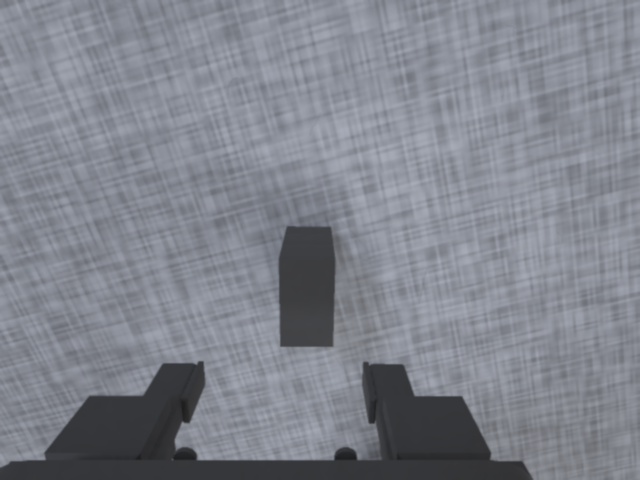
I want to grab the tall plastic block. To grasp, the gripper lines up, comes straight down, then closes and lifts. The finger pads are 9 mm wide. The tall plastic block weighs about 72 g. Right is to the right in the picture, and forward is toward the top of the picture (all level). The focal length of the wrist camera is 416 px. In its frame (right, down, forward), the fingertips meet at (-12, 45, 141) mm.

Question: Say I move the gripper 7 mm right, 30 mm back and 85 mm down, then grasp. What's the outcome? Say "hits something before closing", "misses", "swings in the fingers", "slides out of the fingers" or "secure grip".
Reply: secure grip

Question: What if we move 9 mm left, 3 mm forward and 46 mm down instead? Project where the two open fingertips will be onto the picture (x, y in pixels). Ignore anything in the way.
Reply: (209, 303) and (330, 304)

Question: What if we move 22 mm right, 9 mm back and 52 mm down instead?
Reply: (283, 322) and (397, 322)

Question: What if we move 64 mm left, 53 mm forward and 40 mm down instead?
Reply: (56, 194) and (193, 195)

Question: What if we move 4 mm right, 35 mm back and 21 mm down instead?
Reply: (234, 414) and (364, 414)

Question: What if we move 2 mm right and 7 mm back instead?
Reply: (212, 389) and (367, 389)

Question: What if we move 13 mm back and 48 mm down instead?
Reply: (233, 334) and (350, 334)

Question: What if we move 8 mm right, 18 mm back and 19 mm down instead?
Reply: (241, 382) and (375, 382)

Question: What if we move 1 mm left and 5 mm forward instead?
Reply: (201, 358) and (360, 358)
